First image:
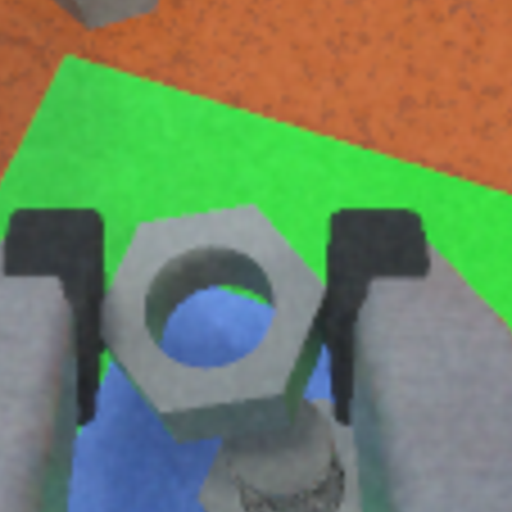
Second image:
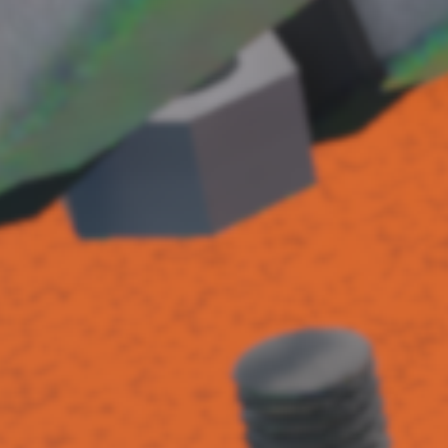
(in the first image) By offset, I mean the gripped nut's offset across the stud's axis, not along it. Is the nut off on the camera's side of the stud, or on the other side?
the other side
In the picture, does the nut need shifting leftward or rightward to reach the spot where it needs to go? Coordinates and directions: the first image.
It needs shifting rightward.
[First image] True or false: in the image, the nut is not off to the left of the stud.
False
